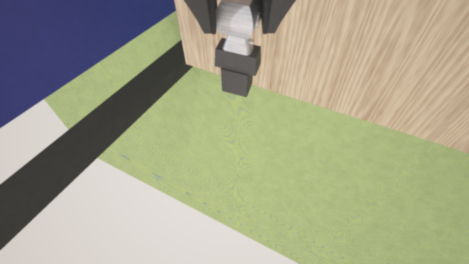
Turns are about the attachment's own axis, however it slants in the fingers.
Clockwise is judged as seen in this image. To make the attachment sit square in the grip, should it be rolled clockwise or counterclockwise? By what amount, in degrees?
Counterclockwise, 18.3°
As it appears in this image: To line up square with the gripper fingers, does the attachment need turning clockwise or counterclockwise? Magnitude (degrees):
Counterclockwise, 18.3°
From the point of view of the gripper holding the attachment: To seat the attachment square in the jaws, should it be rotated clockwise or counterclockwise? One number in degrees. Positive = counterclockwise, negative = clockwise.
+18.3
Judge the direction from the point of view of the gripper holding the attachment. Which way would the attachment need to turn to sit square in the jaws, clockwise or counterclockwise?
Counterclockwise
